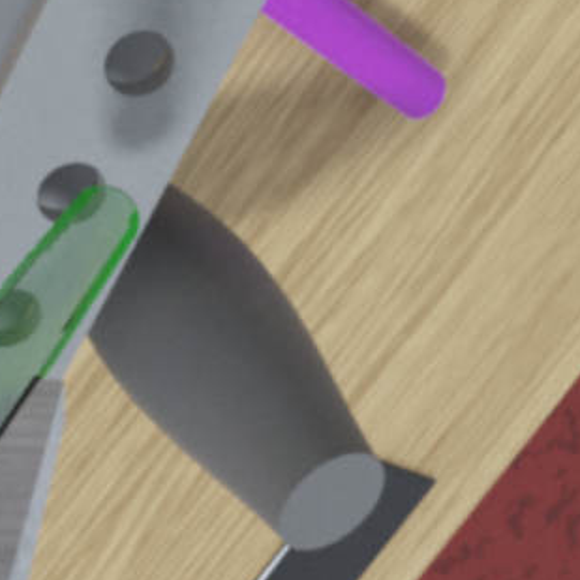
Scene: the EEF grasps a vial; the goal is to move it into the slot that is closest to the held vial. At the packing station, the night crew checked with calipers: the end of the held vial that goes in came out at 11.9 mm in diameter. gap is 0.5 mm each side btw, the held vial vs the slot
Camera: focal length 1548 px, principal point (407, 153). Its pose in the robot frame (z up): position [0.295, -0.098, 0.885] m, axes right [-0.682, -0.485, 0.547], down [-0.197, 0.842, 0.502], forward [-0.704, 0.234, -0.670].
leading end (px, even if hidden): (105, 218)
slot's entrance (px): (72, 194)
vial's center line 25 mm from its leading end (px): (73, 261)
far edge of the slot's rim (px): (86, 219)
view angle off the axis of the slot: 33°
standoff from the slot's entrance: 22.6 mm
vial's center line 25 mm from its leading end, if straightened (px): (150, 297)
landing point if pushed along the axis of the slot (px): (70, 155)
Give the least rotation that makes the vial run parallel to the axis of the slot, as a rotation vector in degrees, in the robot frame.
[-2, -31, 0]
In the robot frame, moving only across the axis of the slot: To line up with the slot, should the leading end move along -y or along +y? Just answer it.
+y
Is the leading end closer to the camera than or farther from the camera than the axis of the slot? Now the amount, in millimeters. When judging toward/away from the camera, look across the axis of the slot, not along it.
7.4 mm closer
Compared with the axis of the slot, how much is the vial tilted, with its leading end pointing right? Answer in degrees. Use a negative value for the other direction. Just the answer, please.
17
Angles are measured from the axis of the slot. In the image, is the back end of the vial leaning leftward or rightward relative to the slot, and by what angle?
Leftward, 17°
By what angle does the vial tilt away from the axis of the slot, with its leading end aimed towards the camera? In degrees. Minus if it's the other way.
-26
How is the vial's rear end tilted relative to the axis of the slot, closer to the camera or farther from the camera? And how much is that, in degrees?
26° closer
